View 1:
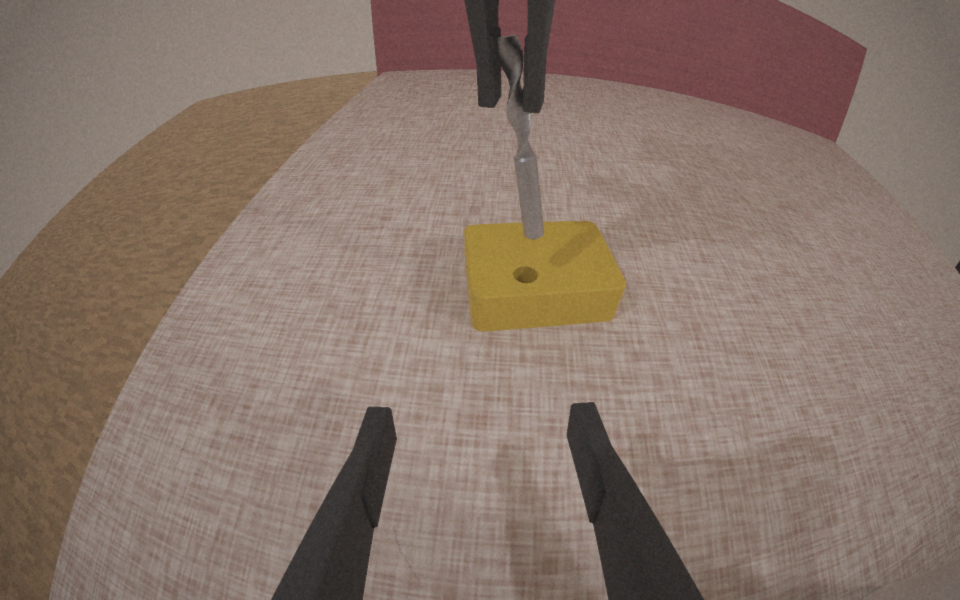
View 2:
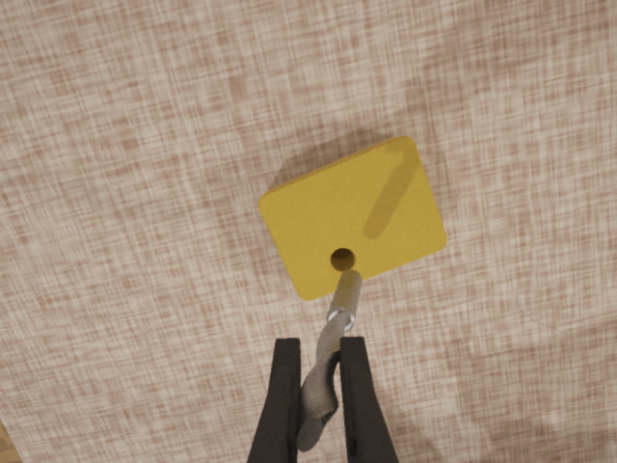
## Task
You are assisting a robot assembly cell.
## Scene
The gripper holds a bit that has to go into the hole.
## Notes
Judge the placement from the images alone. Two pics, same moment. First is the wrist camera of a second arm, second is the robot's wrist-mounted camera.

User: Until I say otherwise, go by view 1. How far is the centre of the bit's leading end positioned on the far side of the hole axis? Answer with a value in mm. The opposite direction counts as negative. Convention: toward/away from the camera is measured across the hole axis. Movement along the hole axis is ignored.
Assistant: -1
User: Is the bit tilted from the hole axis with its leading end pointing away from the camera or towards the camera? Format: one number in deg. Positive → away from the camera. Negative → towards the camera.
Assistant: -1.4
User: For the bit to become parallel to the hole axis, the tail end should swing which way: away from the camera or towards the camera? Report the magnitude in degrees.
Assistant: 1.4° towards
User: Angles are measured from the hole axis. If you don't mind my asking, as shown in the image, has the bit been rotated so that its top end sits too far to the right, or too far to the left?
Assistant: Its top end sits 10.8° too far to the left.
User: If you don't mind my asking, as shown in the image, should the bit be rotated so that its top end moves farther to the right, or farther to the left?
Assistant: Its top end should move 10.8° farther to the right.
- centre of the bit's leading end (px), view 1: (534,234)
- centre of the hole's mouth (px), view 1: (525,273)
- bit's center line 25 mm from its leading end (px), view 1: (528,183)
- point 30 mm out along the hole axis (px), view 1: (531,221)
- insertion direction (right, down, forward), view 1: [-0.01, 0.69, 0.73]
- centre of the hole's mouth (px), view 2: (342,260)
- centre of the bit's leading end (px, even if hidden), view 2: (351,278)
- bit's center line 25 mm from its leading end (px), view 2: (344,304)
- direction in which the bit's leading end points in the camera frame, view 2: [0.18, -0.23, 0.96]
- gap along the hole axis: 24 mm
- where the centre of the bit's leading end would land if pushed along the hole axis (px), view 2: (346,260)
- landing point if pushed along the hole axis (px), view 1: (529,275)
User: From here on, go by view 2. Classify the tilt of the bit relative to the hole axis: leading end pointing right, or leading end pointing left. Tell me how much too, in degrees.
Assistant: 10.5° right
